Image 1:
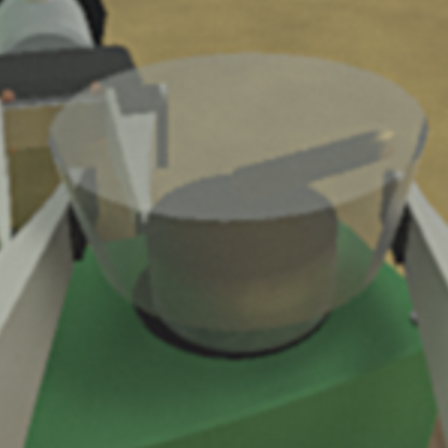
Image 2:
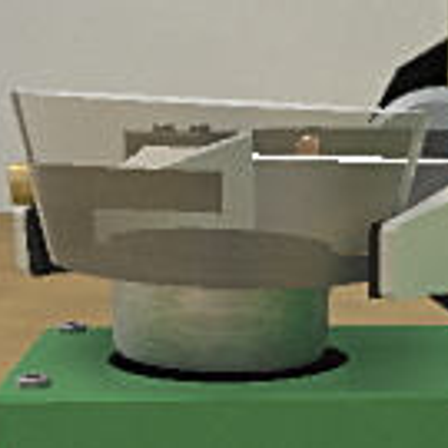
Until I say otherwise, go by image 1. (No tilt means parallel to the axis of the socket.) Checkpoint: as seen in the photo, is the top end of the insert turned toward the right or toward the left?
left
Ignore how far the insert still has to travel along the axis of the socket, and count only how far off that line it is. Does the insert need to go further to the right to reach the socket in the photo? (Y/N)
N
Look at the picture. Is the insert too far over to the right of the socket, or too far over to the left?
right
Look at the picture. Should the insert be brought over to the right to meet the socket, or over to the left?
left
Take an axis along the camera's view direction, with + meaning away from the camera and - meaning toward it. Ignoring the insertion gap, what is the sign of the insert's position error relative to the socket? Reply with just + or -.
-
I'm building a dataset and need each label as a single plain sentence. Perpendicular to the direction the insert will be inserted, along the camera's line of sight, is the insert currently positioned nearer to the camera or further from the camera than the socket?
It is positioned nearer to the camera.
